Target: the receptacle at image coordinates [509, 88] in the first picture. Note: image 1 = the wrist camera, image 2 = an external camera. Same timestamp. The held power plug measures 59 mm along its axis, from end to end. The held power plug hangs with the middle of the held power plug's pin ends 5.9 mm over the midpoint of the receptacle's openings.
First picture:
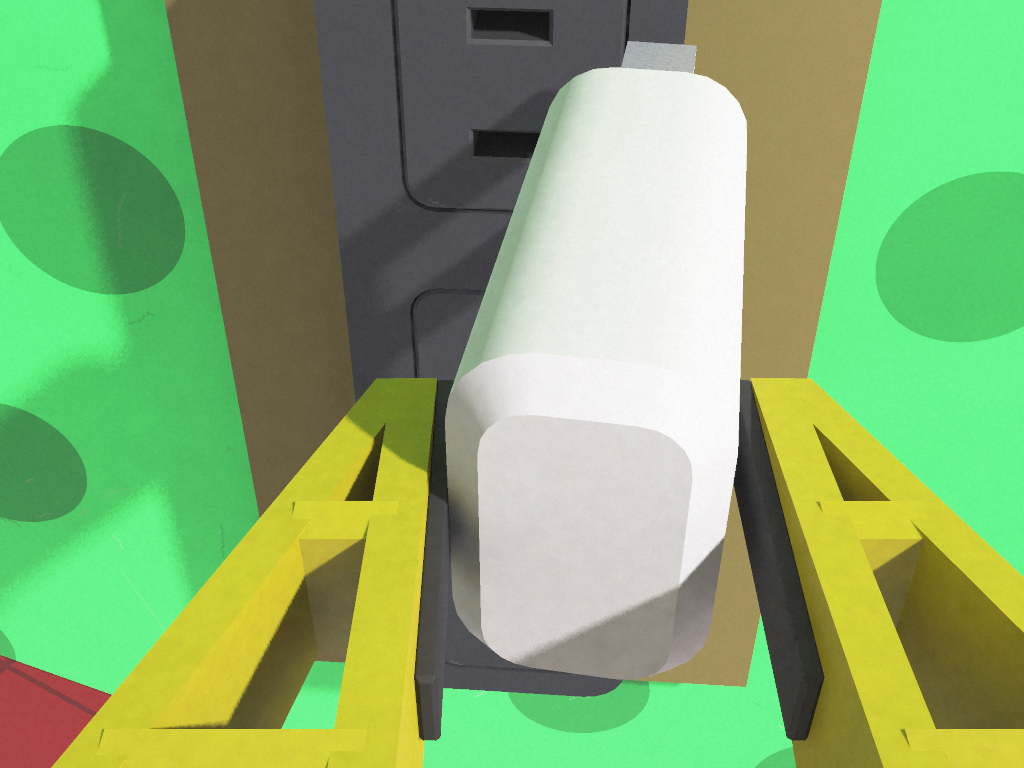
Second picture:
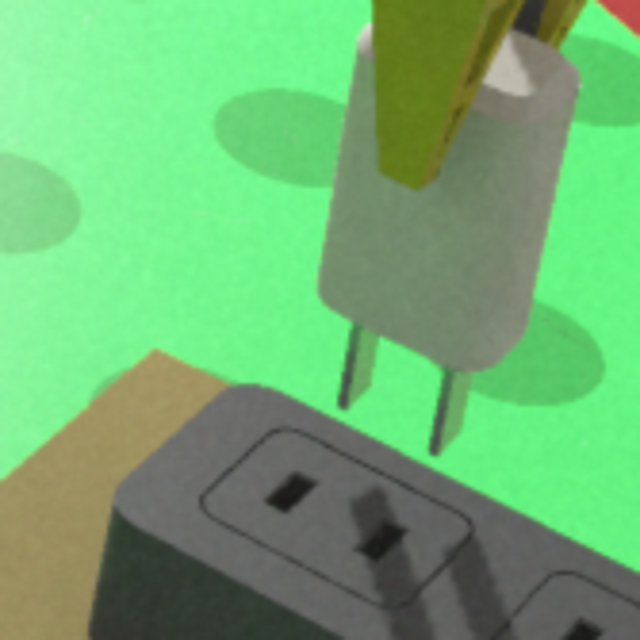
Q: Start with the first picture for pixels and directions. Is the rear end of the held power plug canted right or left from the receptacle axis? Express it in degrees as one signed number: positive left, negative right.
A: 6
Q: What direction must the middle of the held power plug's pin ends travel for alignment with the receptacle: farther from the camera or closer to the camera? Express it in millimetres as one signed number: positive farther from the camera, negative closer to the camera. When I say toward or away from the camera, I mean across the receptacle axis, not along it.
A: 0.9
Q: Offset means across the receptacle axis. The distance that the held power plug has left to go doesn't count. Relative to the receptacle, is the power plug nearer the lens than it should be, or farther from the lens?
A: Nearer
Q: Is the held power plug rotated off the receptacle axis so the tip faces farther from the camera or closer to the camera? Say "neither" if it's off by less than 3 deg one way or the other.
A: neither
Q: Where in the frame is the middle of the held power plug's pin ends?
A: (656, 114)
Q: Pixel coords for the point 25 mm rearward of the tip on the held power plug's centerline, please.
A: (633, 247)
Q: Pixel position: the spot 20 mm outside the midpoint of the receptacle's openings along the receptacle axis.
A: (492, 184)
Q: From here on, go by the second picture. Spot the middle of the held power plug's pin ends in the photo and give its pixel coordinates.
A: (398, 421)
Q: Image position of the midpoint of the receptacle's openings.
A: (336, 515)
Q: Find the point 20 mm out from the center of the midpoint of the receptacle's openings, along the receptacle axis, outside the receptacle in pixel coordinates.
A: (367, 387)
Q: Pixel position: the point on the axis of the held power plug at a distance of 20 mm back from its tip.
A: (421, 300)
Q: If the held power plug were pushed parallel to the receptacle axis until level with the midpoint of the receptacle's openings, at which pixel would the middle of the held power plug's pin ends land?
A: (388, 458)
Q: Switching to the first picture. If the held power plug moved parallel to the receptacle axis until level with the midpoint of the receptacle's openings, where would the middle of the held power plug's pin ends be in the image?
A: (655, 88)
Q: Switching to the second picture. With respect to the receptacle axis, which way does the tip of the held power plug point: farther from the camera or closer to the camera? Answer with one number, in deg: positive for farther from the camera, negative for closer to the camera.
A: 5
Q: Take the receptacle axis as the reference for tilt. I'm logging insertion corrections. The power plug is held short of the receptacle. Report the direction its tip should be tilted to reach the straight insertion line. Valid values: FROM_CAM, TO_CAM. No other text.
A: TO_CAM
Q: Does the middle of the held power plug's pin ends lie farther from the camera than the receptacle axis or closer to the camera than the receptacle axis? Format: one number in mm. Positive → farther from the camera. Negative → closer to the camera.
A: 13.8
